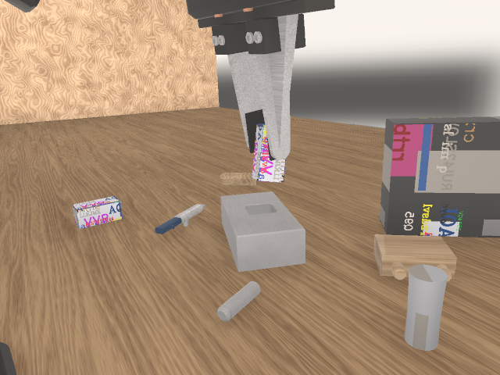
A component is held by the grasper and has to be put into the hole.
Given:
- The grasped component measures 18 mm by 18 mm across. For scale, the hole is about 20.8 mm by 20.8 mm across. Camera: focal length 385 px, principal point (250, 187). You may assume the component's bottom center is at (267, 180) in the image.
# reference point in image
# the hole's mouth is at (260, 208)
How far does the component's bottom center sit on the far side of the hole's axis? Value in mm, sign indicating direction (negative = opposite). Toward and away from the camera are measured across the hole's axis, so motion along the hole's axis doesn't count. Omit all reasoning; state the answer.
-20.3
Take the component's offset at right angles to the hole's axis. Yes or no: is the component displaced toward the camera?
Yes
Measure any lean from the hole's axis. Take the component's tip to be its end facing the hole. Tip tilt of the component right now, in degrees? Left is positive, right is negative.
+7°
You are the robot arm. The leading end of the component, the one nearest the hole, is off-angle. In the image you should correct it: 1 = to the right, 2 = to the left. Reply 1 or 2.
1
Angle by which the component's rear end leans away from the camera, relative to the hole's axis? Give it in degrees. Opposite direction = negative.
+10
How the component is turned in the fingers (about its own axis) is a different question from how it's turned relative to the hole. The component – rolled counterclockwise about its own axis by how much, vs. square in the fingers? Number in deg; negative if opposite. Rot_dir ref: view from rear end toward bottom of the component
-18
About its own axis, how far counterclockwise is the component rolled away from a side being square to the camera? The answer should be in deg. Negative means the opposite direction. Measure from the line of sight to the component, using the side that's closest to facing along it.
+18
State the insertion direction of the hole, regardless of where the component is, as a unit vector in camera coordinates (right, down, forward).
[0.04, 0.96, 0.29]
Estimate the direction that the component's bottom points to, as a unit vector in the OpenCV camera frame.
[-0.09, 0.99, 0.12]
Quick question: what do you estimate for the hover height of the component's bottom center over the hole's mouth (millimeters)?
27.2
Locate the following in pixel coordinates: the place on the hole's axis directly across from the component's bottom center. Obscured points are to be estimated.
(259, 172)
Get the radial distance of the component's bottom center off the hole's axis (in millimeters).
21.0
